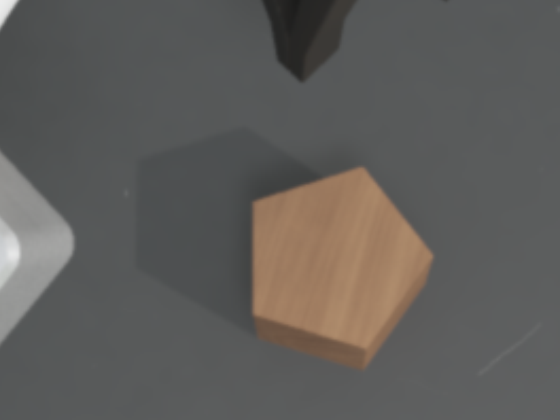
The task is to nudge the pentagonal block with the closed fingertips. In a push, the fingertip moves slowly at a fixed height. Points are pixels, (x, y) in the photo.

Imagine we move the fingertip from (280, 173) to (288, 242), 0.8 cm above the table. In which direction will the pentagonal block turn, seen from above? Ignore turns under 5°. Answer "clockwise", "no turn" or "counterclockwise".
counterclockwise
